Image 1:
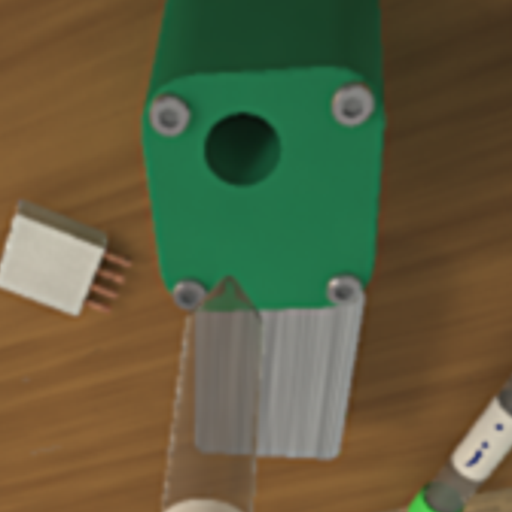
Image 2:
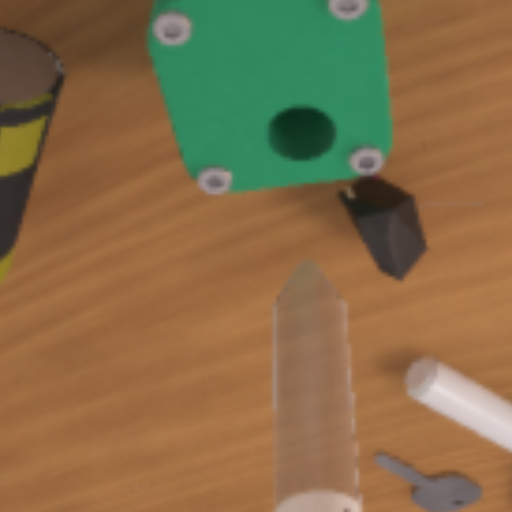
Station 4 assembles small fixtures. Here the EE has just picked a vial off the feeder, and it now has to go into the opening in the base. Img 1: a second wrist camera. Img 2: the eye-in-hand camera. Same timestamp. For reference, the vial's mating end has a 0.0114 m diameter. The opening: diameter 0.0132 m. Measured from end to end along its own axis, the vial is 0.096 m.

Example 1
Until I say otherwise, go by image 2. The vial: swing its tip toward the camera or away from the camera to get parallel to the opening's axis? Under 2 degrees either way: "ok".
ok

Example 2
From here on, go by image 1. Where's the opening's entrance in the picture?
(242, 150)

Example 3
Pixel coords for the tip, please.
(229, 284)

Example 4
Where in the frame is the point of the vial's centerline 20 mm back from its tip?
(220, 376)

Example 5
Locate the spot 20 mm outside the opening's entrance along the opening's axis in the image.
(235, 221)

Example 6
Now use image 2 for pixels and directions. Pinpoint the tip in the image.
(307, 265)

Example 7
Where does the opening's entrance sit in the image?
(301, 134)

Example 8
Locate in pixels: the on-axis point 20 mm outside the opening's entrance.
(304, 198)

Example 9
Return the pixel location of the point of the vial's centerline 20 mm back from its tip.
(311, 356)

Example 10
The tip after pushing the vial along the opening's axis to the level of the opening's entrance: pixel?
(301, 137)

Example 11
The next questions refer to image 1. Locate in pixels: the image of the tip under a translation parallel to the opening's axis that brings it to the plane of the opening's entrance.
(242, 146)
